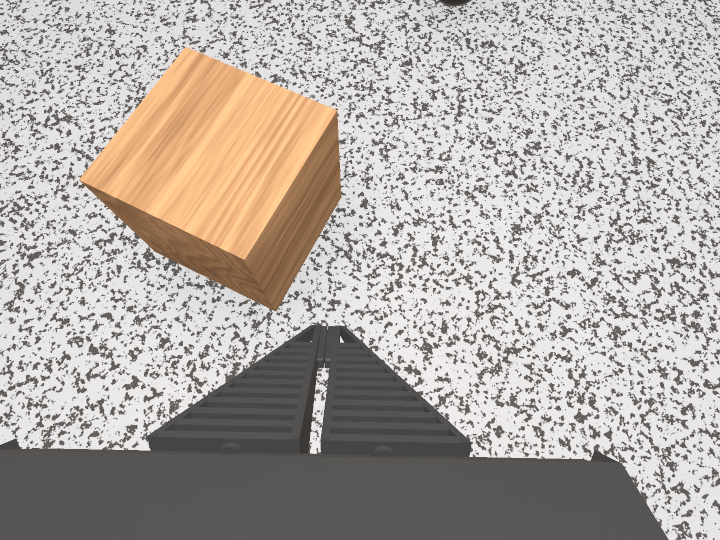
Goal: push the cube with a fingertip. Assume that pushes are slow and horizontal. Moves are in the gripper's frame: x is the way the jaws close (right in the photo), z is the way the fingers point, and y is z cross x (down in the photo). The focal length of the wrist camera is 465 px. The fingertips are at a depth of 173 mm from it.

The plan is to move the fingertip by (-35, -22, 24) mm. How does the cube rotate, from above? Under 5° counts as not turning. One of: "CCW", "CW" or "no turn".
CW

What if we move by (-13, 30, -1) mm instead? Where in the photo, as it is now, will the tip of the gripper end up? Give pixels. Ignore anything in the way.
(295, 393)

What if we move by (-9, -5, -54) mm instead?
(280, 428)

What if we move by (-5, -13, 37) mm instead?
(321, 256)

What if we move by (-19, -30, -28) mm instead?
(254, 296)
